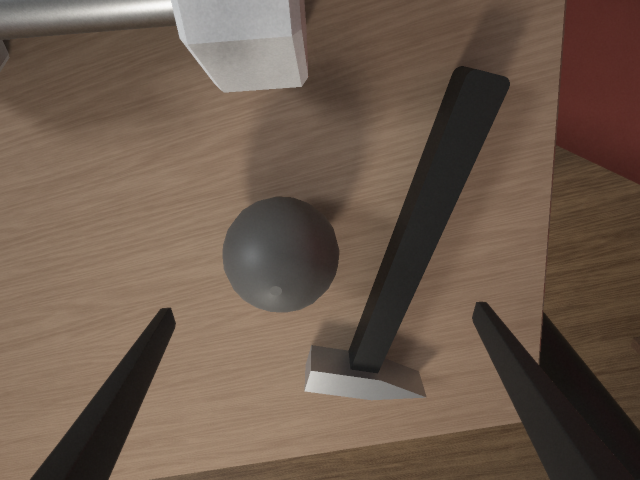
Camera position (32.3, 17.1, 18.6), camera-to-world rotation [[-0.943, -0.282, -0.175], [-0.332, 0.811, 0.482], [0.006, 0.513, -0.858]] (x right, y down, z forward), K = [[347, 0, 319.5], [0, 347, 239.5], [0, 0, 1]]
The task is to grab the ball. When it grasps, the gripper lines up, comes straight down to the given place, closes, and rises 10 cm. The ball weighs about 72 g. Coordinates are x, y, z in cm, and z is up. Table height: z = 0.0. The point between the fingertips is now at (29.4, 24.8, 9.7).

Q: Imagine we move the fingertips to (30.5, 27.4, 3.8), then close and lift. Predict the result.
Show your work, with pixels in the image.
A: Open fingertips: (186, 265) and (384, 261)
Their height above the table: 3.8 cm
Way in: clear.
The fingers overlap it by 2.3 cm from their tips.
Width at the pads: 5.8 cm
Once gripped, the pads press on it about 10° from head-on.
Weight: about 72 g
Center of mass: (281, 254), 0.2 cm horizontally from the middle of where it's gripped
The pads can hold that.
Answer: It's held firmly, and lifts cleanly.

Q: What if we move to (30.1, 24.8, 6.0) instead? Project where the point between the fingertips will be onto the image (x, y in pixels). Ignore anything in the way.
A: (307, 247)

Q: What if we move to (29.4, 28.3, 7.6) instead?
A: (296, 336)
